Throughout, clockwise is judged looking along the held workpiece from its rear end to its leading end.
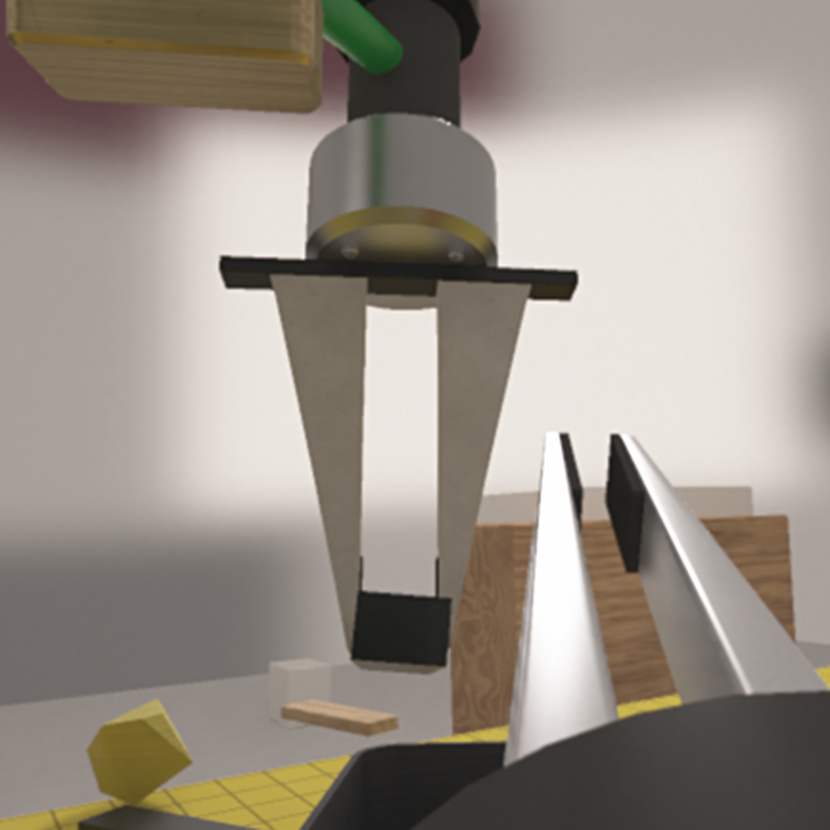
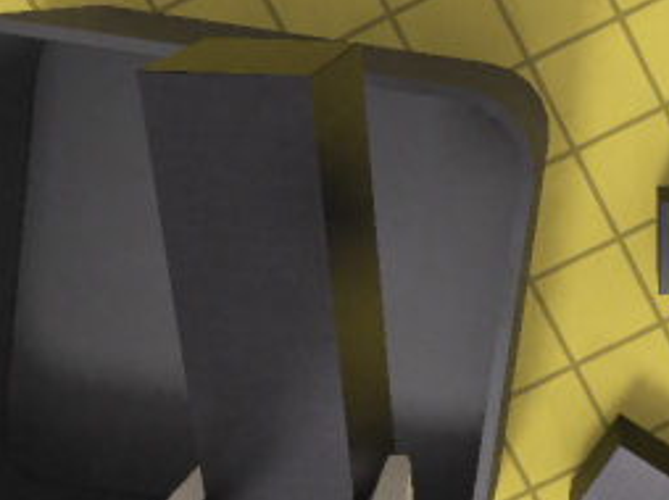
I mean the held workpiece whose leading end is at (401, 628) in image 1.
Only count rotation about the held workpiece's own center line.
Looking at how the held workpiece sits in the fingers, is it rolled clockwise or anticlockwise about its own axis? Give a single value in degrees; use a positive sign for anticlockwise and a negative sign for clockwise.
4.8

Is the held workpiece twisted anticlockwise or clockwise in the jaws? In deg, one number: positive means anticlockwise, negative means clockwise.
4.8
